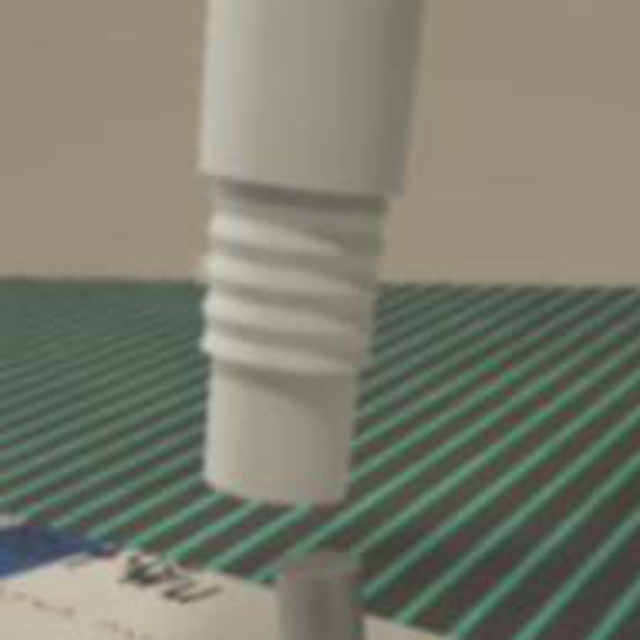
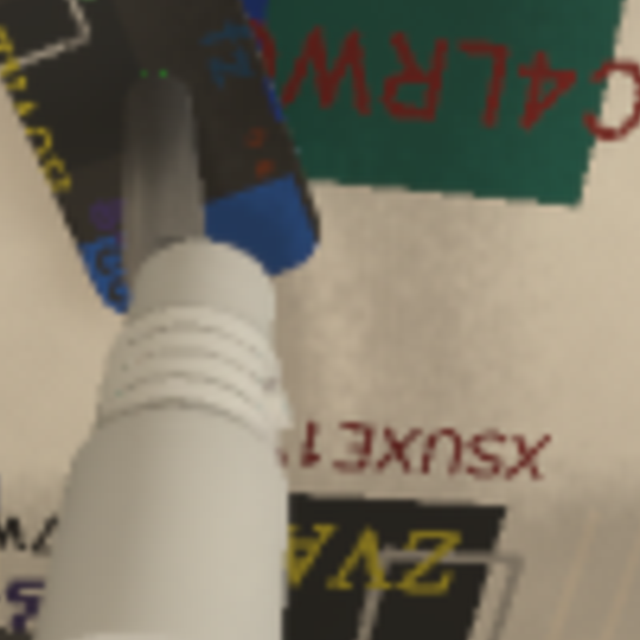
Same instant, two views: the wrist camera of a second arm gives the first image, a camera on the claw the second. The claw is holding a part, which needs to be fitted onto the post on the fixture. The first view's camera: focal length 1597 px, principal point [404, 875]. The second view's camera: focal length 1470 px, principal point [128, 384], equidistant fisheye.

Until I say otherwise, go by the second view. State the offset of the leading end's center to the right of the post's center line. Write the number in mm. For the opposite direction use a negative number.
4.5
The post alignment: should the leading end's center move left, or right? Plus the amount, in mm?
4.5 mm left
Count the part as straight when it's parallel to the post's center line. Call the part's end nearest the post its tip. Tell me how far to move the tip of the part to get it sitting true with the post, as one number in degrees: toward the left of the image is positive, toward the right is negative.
7°
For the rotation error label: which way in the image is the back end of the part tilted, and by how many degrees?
Left, 7°
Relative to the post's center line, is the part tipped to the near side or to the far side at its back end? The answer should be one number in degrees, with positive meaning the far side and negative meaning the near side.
7
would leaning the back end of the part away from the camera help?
no
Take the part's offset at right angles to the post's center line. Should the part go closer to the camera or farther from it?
Farther
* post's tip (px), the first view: [317, 564]
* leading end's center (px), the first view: [275, 485]
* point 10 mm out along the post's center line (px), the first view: [311, 489]
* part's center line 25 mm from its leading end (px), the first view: [293, 283]
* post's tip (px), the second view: [167, 275]
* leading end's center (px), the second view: [203, 298]
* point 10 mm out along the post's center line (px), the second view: [169, 311]
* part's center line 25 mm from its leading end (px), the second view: [187, 423]
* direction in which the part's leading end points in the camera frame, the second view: [0.12, -0.63, 0.77]
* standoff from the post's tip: 10.4 mm
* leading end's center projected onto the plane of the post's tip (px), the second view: [200, 261]
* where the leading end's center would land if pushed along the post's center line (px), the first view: [282, 563]
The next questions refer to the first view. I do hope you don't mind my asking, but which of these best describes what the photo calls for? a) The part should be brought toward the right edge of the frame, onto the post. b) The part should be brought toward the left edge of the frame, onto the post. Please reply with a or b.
a
